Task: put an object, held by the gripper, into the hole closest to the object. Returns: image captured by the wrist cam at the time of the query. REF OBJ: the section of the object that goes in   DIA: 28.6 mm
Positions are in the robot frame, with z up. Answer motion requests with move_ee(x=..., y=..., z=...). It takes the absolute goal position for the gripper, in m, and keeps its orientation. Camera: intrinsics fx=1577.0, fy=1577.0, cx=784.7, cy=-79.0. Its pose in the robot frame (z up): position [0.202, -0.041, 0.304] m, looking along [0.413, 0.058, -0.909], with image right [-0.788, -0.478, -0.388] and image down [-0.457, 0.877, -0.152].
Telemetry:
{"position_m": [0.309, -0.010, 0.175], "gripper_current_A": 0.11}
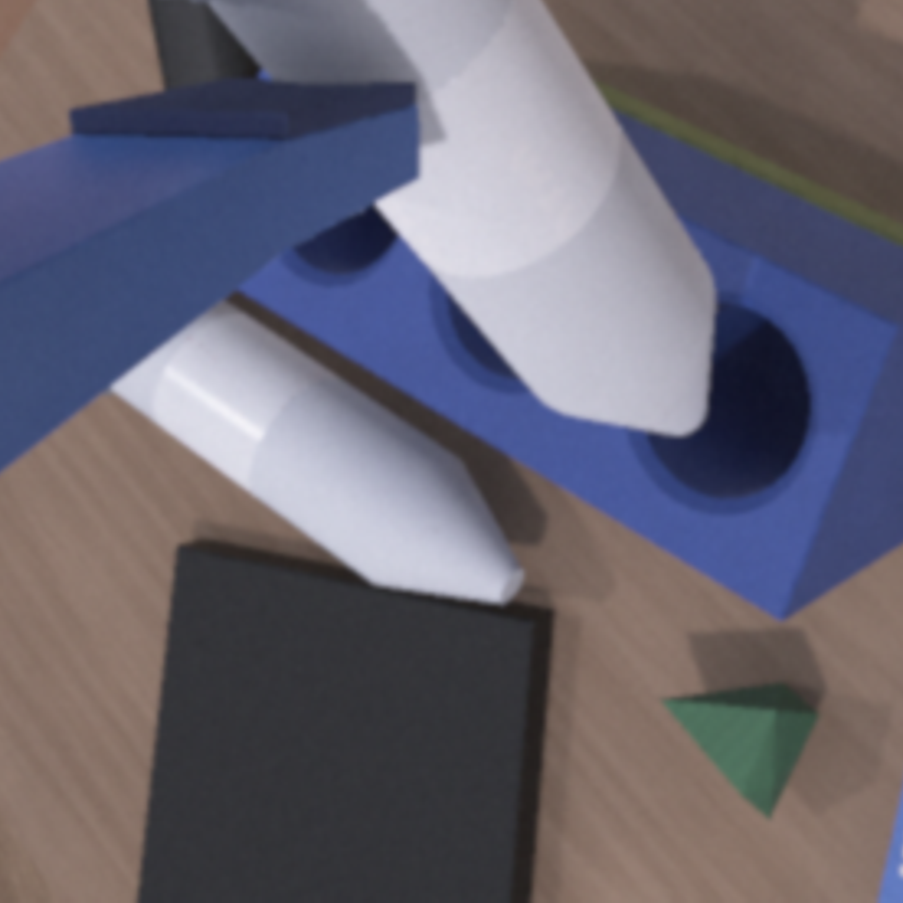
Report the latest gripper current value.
0.11 A
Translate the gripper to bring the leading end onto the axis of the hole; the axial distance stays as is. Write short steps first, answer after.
Now at [0.309, -0.010, 0.175]
Move by [-0.001, -0.001, 0.000]
x: 0.309 - 0.001 = 0.308
y: -0.010 - 0.001 = -0.011
z: 0.175 + 0.000 = 0.175
=> move_ee(x=0.308, y=-0.011, z=0.175)
